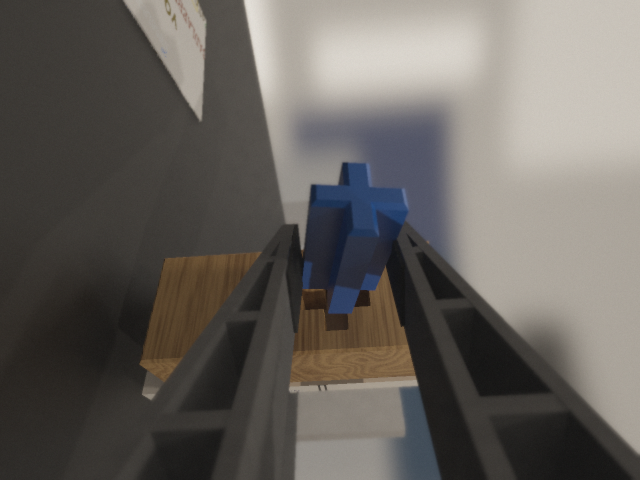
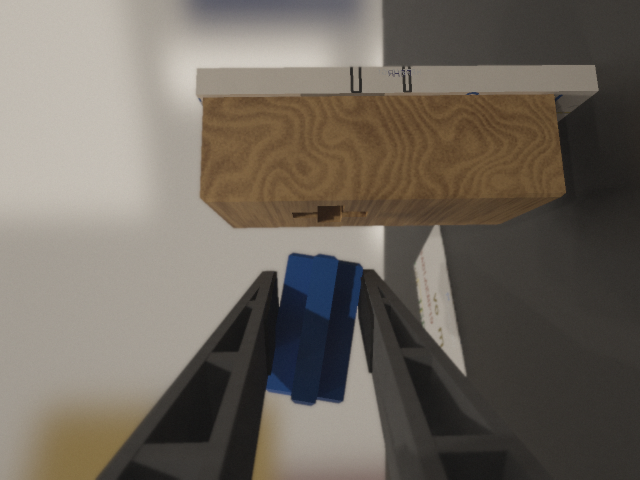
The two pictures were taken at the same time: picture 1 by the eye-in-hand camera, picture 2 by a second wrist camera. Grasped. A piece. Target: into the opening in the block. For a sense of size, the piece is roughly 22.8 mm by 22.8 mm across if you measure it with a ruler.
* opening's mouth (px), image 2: (330, 214)

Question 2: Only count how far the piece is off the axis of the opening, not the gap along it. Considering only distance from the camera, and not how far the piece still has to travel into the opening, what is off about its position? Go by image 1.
It is too close to the camera

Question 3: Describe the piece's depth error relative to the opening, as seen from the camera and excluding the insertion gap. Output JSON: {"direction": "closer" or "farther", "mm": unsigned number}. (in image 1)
{"direction": "closer", "mm": 1.7}

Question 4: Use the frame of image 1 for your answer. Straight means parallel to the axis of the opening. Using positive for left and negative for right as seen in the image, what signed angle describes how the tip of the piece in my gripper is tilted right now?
10°
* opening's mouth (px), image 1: (334, 297)
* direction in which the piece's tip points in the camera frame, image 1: [-0.11, 0.59, 0.80]
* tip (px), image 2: (326, 258)
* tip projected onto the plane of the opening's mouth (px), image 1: (339, 301)
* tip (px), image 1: (337, 281)
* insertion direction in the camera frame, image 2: [-0.02, -0.99, 0.17]
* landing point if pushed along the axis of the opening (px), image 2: (325, 213)
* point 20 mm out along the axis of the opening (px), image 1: (331, 267)
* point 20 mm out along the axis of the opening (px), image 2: (331, 277)
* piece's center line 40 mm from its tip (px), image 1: (359, 196)
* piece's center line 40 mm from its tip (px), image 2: (304, 392)
